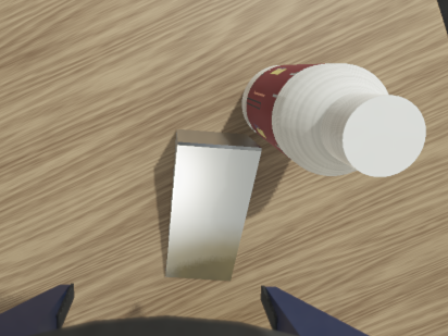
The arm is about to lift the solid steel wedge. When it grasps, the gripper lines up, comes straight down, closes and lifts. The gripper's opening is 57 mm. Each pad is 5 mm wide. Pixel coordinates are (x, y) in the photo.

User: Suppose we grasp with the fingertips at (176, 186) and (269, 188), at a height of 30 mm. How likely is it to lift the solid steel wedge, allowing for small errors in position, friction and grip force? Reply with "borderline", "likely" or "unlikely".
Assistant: borderline
